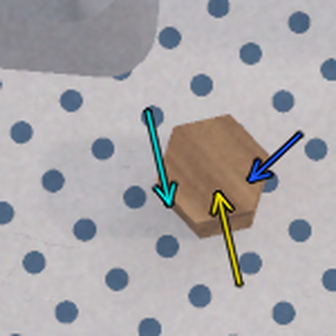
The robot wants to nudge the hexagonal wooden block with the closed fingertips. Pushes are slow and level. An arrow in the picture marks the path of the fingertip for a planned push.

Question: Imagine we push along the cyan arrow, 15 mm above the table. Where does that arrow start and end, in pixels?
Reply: From (147, 111) to (169, 203)

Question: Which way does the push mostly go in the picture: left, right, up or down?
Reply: down

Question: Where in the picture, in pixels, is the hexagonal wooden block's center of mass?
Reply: (214, 179)

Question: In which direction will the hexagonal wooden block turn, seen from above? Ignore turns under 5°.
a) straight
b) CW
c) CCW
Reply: c
